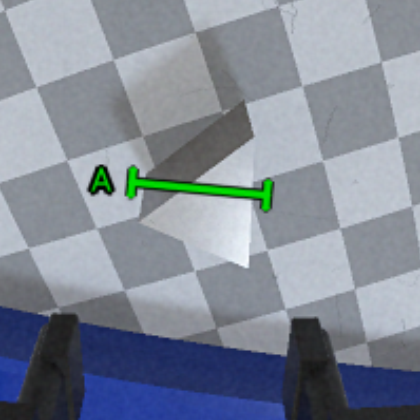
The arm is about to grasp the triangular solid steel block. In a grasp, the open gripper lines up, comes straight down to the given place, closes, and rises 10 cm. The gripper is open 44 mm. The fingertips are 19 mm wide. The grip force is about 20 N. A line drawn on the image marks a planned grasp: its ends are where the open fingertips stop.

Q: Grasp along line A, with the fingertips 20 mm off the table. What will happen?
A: It's held firmly, and lifts cleanly.
